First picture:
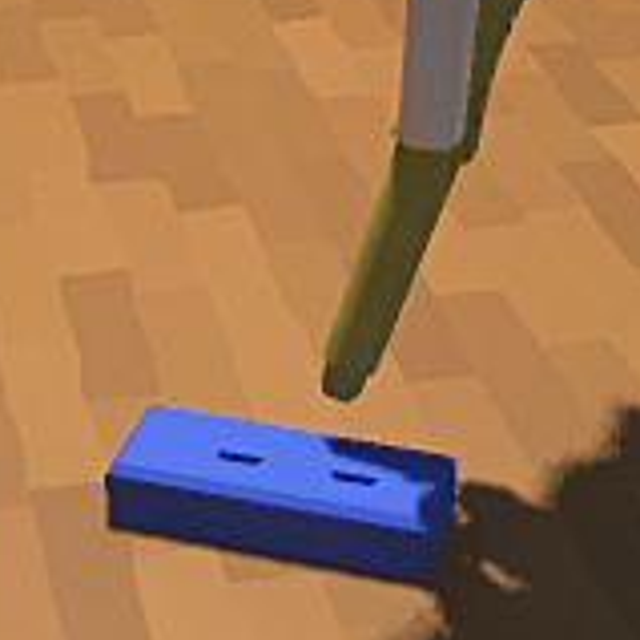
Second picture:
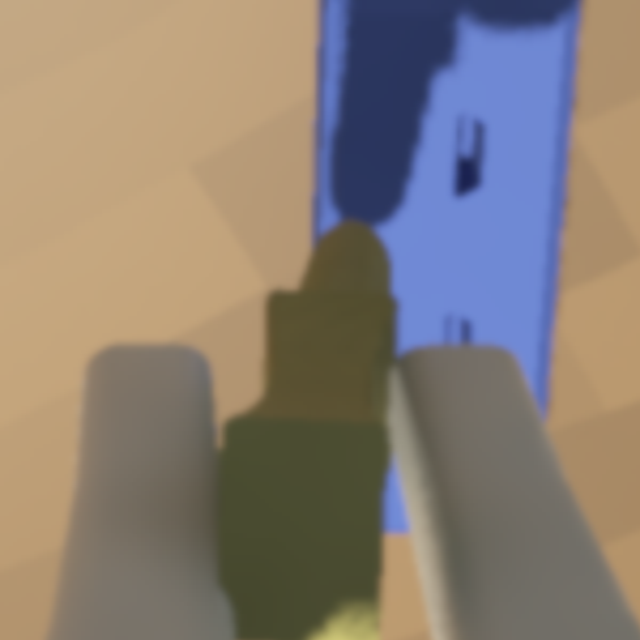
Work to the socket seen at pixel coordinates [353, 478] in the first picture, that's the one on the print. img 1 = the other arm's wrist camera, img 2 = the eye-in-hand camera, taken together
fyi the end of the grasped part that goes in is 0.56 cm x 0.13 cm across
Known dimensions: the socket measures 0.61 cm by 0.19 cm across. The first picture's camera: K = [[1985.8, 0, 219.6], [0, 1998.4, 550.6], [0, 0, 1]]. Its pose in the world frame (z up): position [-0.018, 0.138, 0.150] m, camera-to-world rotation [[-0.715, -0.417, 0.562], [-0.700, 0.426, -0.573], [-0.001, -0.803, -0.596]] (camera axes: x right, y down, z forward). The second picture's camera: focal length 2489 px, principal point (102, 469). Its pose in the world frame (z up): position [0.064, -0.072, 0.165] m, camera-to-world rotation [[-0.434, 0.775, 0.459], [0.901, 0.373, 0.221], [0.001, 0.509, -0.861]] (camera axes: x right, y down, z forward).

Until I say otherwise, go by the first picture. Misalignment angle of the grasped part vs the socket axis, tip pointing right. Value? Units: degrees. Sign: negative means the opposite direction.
-16.6
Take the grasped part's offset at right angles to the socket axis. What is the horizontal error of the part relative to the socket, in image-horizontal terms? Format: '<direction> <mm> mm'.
left 3 mm
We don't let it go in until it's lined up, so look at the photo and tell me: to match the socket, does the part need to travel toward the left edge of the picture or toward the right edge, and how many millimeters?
Toward the right edge, 3 mm
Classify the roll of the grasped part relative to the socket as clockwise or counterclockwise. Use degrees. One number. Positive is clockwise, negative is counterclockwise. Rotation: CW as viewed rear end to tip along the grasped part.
1.0
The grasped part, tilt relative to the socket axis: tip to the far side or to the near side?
near side
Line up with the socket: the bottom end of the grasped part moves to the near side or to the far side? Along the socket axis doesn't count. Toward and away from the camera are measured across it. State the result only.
near side
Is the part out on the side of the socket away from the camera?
Yes
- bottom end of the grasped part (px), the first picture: (335, 397)
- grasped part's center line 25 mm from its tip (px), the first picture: (401, 224)
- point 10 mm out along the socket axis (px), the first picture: (356, 410)
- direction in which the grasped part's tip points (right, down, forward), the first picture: [-0.29, 0.79, 0.54]
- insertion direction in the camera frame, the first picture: [0.00, 0.80, 0.60]
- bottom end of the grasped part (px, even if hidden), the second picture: (352, 260)
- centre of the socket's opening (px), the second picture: (469, 156)
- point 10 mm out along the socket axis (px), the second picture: (489, 218)
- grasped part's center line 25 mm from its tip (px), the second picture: (337, 340)
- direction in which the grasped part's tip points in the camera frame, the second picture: [0.13, -0.26, 0.96]
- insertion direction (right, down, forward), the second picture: [0.00, -0.51, 0.86]
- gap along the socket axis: 6 mm
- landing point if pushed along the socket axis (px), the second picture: (344, 222)
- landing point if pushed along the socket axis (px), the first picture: (333, 437)
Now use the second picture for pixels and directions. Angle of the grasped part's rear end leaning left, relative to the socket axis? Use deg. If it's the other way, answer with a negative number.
2.9
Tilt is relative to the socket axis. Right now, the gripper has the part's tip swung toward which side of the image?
Right
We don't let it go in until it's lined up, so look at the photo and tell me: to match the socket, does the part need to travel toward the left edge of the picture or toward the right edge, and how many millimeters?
Toward the right edge, 9 mm
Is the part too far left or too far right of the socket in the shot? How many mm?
Left, 9 mm
